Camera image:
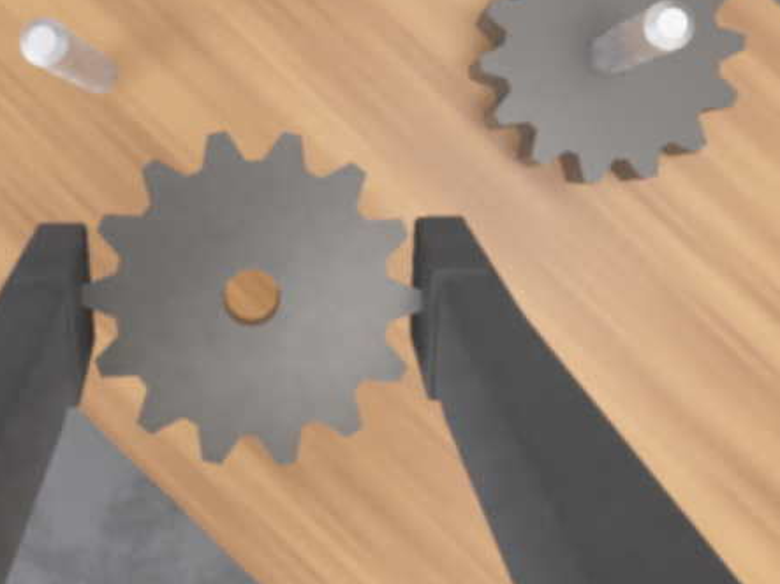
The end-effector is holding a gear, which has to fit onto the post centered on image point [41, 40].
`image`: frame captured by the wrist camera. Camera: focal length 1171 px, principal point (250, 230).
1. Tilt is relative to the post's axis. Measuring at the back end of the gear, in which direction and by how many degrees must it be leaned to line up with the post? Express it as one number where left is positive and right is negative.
+3°
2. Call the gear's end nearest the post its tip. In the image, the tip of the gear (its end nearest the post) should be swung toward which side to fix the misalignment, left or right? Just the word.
right
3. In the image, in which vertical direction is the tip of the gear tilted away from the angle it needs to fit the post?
Down
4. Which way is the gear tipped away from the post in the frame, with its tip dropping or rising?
dropping
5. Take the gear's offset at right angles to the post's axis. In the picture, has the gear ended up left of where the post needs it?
No
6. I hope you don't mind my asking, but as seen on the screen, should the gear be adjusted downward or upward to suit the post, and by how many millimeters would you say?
Upward, 37.6 mm
